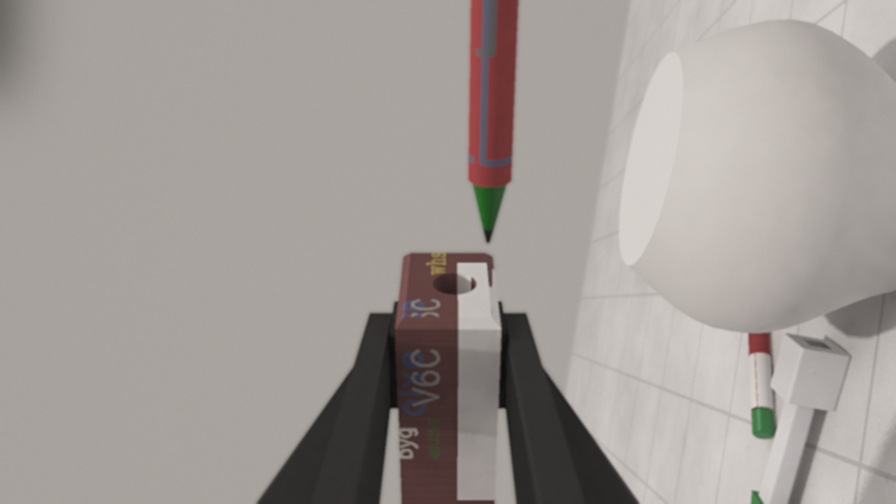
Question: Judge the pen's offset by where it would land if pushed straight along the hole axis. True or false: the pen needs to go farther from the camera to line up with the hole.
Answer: True

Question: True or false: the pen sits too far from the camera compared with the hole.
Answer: False

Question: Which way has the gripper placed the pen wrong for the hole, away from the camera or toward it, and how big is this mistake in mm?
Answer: Toward the camera, 0.6 mm.

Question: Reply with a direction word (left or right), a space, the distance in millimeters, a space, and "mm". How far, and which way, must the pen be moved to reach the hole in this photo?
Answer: left 6.7 mm

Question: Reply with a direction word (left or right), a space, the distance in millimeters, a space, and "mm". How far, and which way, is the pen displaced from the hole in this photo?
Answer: right 6.7 mm
